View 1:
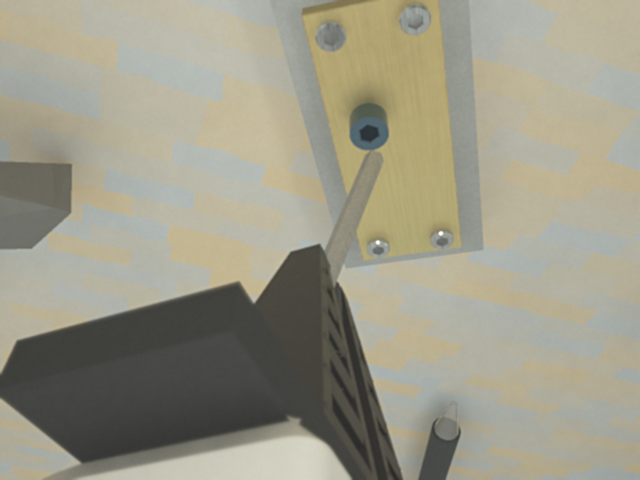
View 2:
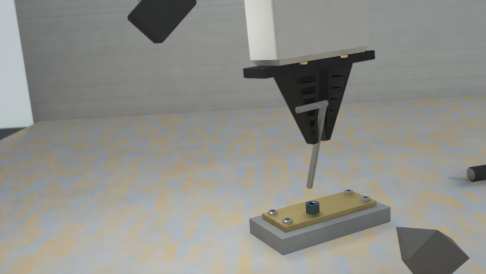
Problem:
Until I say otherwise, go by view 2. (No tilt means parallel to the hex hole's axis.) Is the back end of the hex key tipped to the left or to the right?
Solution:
right
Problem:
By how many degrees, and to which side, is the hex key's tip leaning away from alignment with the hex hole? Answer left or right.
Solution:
10 degrees, left
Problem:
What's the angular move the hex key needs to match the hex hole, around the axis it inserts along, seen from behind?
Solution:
7 degrees clockwise
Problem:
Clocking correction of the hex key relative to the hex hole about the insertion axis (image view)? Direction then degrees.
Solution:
CW 7 deg
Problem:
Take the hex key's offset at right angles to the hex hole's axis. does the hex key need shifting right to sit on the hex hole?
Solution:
yes
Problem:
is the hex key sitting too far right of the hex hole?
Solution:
no
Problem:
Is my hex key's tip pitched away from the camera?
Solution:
Yes.
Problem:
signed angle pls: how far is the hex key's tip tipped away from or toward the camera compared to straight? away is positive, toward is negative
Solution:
+14°
